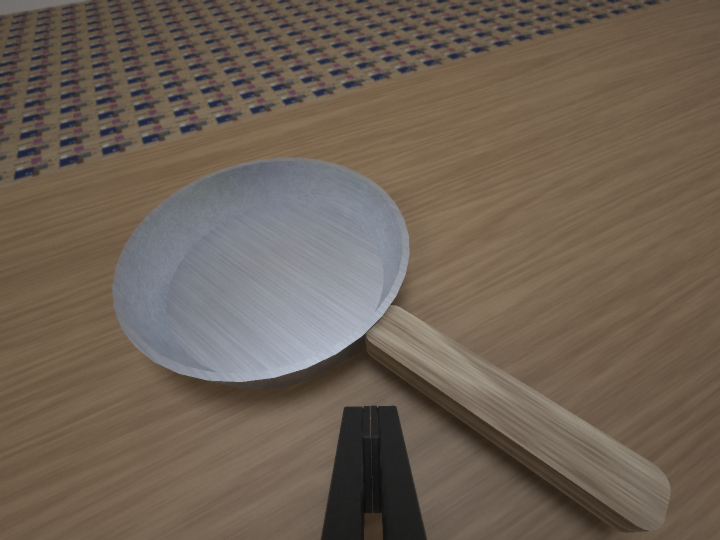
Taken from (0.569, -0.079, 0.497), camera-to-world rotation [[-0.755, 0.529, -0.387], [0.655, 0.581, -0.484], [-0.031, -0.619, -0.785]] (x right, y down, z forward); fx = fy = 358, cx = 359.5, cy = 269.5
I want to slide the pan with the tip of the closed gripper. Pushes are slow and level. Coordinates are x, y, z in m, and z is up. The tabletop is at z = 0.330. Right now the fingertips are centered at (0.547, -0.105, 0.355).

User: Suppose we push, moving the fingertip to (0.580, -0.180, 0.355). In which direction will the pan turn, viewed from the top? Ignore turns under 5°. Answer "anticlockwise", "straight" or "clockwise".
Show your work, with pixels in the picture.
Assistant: The push goes from (370, 436) to (199, 351).
In the picture, it goes mostly left.
The center of mass is at (286, 276). Projected to the push's height, it's at (281, 259).
The push's line passes below the center of mass.
Pushing left, below the center of mass, turns it clockwise.
Answer: clockwise

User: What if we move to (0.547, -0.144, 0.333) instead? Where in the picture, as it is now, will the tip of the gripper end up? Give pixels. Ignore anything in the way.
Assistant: (316, 382)
